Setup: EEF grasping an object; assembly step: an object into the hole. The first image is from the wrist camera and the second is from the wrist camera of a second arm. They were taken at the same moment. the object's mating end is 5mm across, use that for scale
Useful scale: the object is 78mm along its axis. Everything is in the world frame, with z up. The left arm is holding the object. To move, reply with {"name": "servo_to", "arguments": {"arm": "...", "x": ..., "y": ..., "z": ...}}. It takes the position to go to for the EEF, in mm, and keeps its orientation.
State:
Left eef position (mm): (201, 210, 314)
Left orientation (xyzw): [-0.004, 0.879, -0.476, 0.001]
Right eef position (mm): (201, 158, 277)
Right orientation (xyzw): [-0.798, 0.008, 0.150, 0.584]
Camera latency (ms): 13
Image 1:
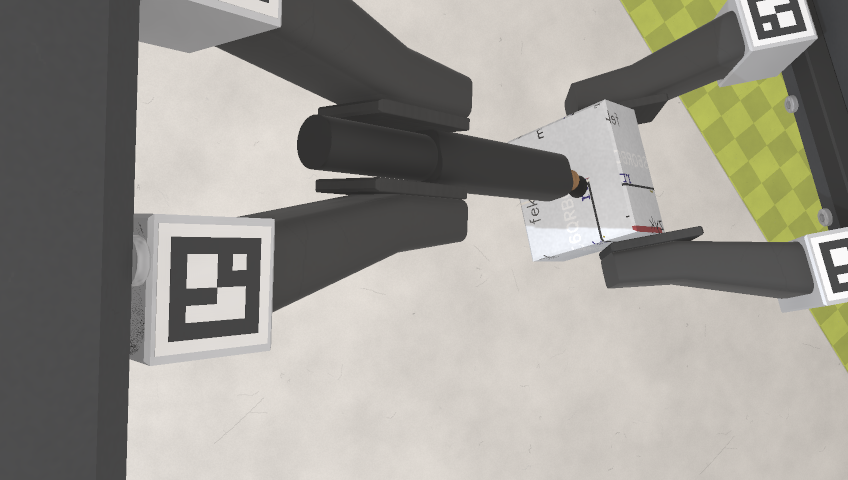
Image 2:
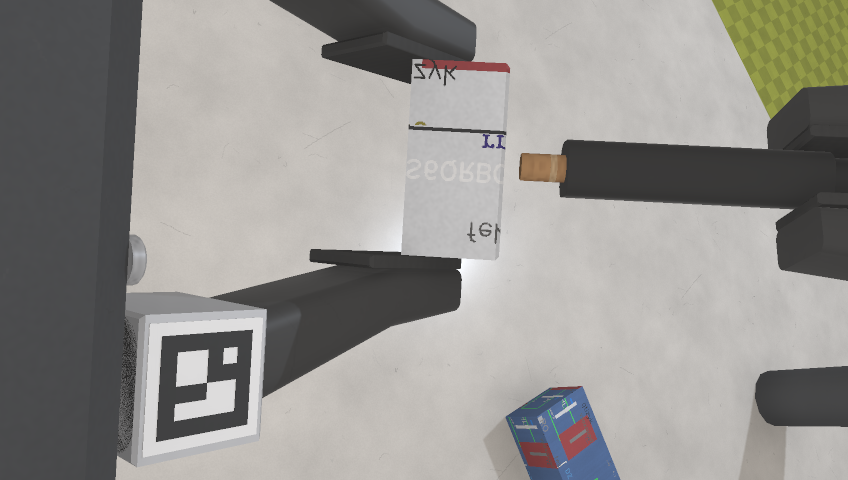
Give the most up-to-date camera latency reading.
13 ms
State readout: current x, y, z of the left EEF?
(201, 210, 314)
